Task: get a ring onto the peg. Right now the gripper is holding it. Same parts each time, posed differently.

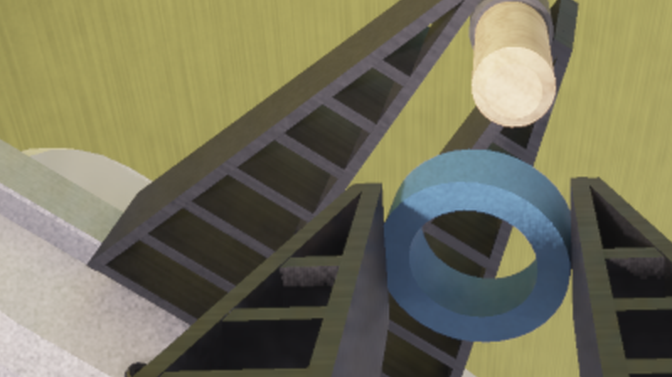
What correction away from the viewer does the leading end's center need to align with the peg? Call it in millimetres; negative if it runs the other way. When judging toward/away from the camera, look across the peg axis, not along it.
-12.4
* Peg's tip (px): x=513, y=91
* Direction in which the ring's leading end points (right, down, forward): [0.15, -0.38, 0.91]

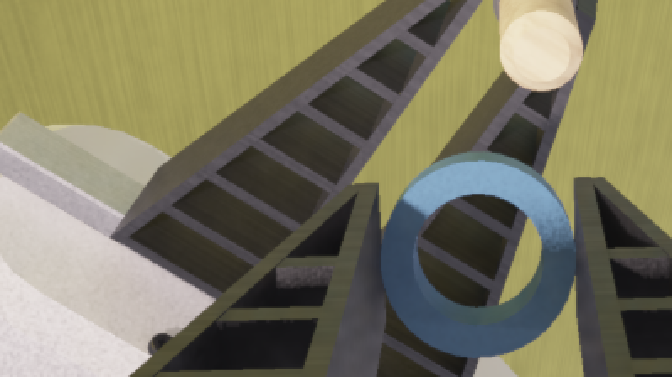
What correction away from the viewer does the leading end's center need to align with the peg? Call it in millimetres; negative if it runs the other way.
-18.2
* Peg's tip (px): x=541, y=55
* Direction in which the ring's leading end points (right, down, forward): [0.00, 0.03, 1.00]

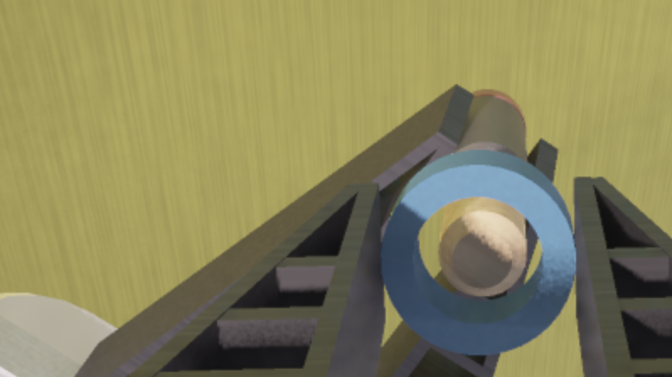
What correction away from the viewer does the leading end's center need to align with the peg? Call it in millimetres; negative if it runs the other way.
2.6
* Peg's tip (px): x=482, y=259
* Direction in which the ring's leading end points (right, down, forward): [0.04, -0.08, 1.00]

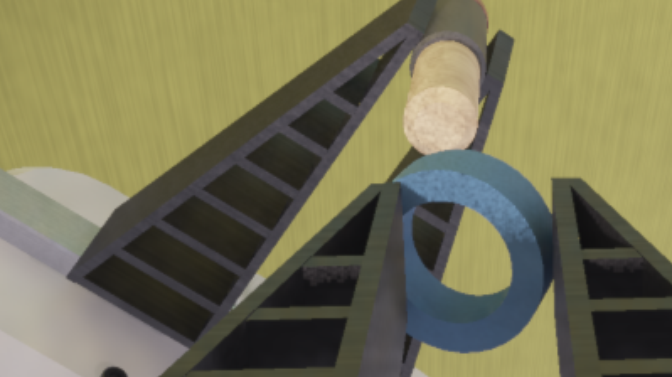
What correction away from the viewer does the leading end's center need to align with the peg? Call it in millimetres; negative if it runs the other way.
-2.5
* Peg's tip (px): x=439, y=126
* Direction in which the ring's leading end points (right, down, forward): [0.31, -0.18, 0.93]

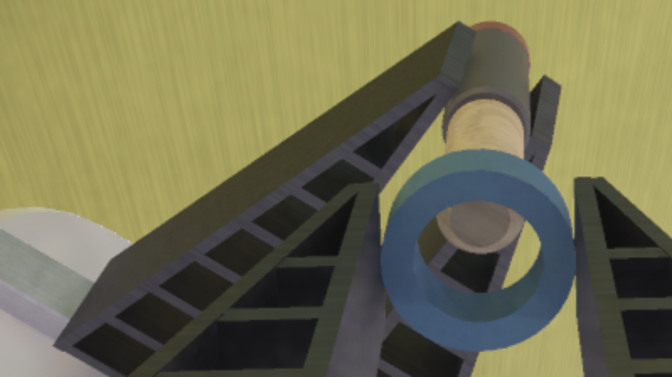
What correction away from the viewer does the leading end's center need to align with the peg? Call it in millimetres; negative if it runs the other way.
-1.7
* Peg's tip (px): x=479, y=219
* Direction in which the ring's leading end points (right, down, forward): [0.00, -0.19, 0.98]

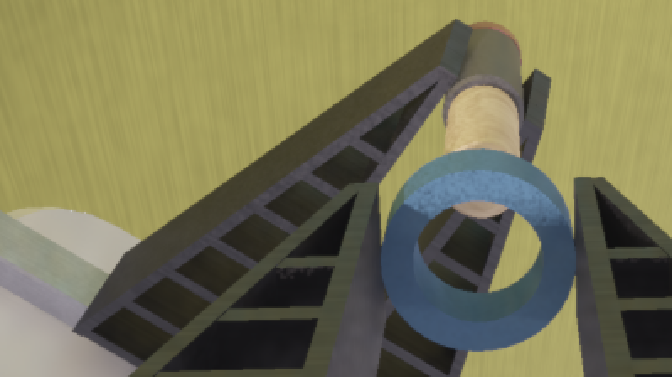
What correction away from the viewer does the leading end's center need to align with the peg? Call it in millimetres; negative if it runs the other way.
0.0
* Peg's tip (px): x=480, y=185
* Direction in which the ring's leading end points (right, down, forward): [0.00, -0.19, 0.98]

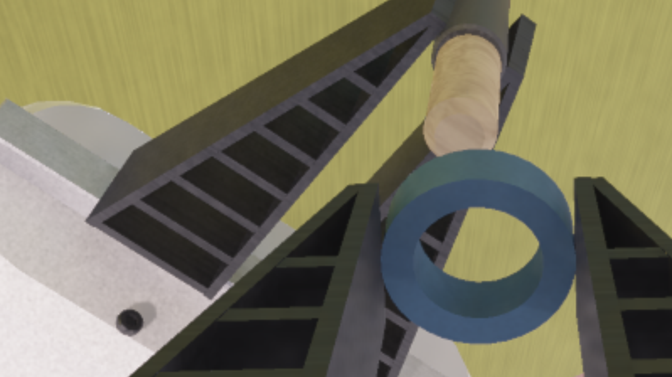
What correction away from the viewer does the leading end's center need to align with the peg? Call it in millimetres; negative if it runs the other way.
3.3
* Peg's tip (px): x=459, y=136
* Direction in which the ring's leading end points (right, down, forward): [0.01, -0.34, 0.94]

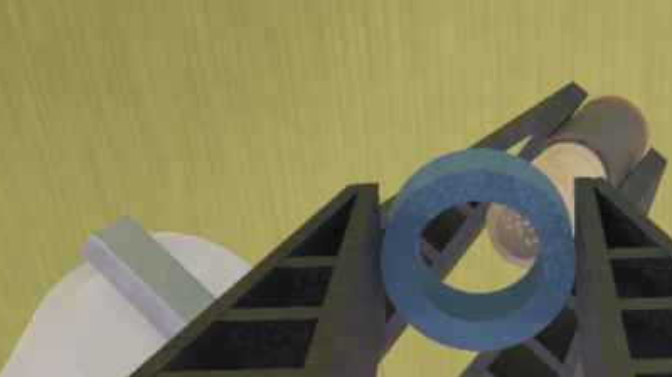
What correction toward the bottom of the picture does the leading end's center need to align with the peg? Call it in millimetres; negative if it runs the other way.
0.3
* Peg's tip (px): x=524, y=230
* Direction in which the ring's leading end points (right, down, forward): [0.00, -0.19, 0.98]
